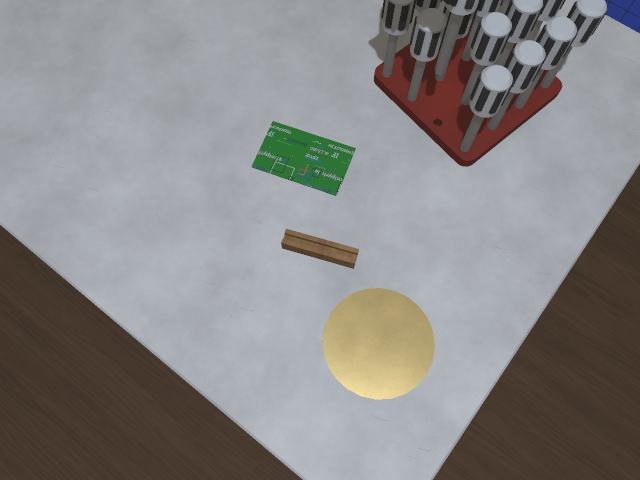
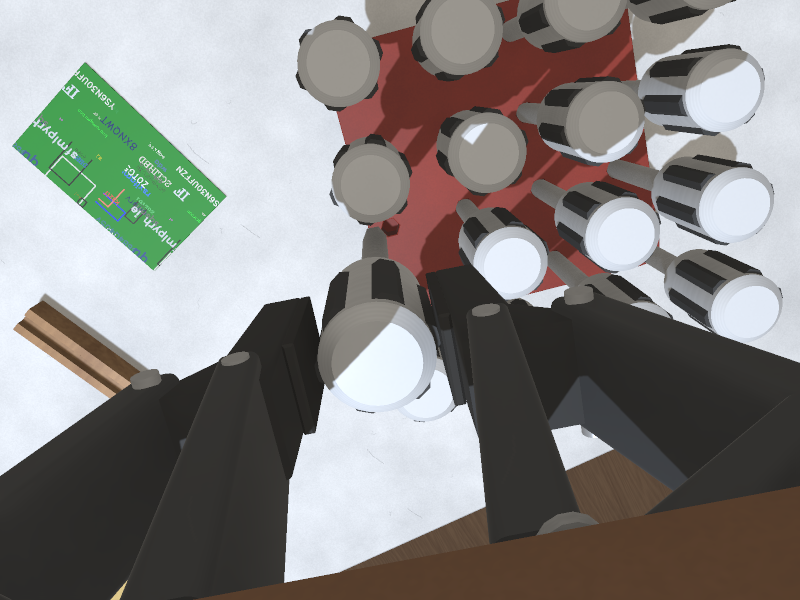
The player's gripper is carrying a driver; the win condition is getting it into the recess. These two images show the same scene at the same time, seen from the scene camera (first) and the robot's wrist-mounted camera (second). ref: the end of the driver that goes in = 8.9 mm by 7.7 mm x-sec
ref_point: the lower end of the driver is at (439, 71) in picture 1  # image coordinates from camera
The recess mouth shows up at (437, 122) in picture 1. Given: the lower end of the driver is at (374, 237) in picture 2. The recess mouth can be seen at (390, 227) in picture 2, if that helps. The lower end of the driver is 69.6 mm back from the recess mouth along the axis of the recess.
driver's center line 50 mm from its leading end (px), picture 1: (451, 31)
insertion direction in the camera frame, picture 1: [-0.01, 0.36, 0.93]
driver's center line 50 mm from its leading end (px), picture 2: (375, 271)
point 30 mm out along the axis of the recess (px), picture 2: (392, 240)
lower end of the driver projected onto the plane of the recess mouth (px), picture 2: (374, 206)
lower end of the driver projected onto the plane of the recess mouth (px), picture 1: (425, 116)

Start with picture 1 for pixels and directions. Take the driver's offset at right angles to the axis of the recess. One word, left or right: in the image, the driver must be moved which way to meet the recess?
right

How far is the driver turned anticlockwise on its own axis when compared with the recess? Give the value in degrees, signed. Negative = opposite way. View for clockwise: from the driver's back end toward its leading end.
-3

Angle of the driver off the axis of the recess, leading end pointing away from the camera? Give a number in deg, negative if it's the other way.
0

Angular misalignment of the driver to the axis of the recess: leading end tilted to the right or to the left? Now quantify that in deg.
0 degrees

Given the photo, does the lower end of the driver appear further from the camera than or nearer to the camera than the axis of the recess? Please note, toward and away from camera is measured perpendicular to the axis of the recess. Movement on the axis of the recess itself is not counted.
further

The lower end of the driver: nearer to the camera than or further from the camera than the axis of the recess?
further

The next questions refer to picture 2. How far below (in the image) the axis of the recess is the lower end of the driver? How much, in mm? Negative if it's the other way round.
-10.3

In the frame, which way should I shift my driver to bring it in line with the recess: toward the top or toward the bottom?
bottom

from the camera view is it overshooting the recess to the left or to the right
to the left

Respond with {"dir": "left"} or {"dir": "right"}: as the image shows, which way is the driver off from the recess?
{"dir": "left"}
